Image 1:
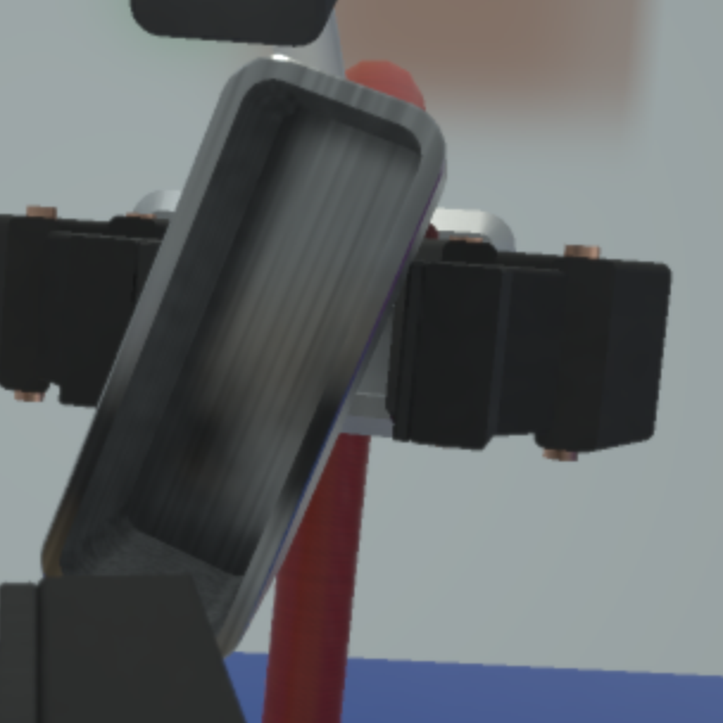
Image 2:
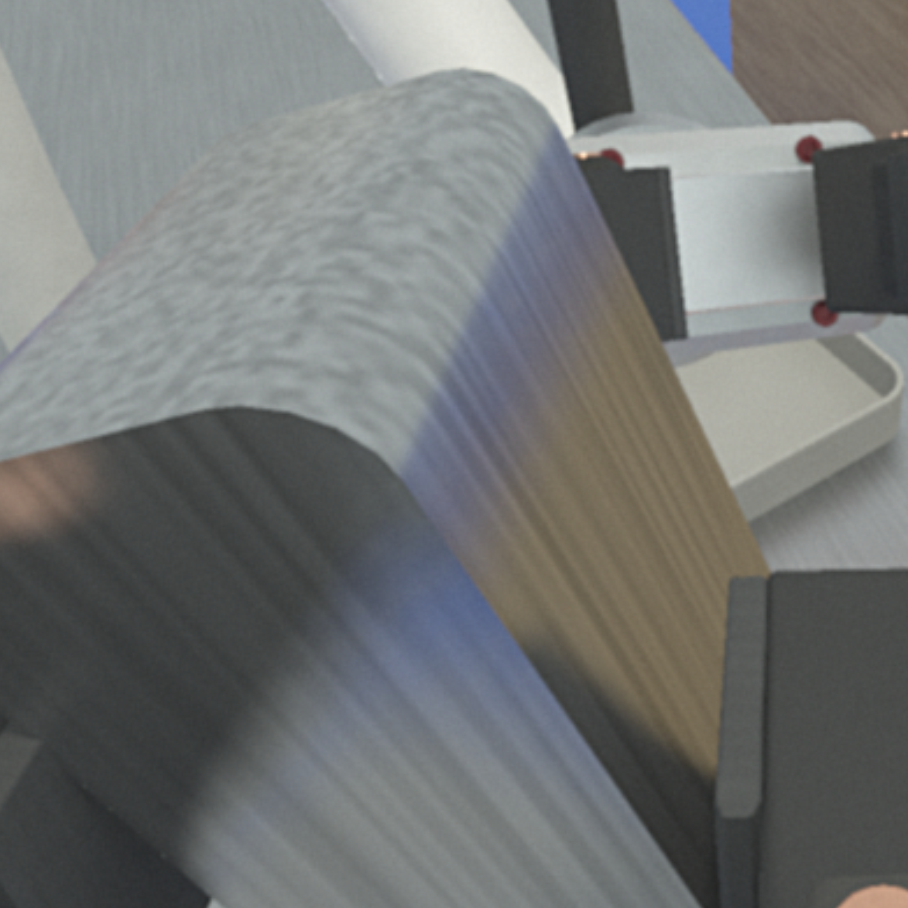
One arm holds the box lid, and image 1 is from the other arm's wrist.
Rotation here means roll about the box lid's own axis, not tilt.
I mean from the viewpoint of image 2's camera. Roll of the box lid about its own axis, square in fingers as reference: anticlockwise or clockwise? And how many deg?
anticlockwise, 17.7°
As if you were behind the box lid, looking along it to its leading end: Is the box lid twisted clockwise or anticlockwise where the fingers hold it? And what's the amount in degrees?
anticlockwise, 17.7°
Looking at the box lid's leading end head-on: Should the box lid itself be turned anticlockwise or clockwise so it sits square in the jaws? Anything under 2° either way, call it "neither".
anticlockwise
